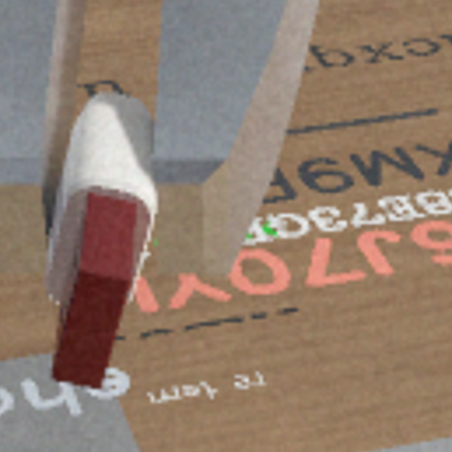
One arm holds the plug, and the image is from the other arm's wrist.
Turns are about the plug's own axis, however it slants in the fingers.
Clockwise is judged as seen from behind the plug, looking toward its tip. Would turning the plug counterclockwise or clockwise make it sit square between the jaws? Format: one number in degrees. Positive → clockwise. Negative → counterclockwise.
+15
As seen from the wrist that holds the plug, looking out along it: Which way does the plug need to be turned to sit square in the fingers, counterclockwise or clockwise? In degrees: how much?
Clockwise, 15°
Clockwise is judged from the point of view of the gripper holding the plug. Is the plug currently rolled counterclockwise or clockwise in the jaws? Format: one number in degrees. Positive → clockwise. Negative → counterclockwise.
-15
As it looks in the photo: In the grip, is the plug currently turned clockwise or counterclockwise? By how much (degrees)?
Clockwise, 15°
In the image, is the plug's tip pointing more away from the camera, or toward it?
Toward
